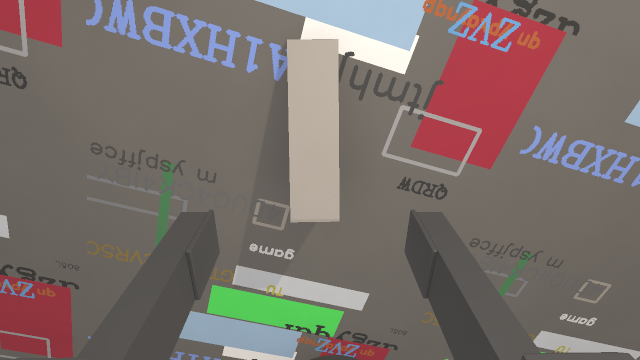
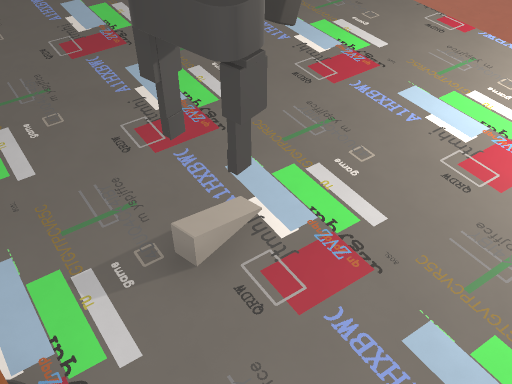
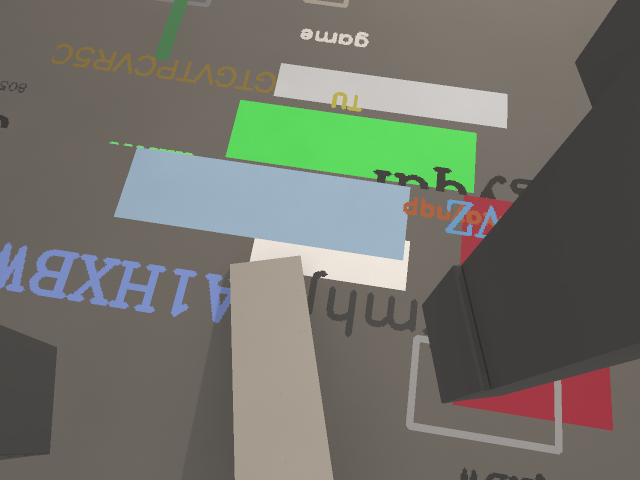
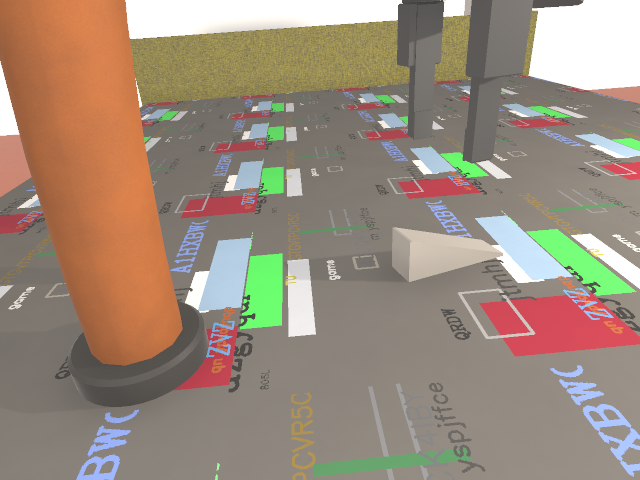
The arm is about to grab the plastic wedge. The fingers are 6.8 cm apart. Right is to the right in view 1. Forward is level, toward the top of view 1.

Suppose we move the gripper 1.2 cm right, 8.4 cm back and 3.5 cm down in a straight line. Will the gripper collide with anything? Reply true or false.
false
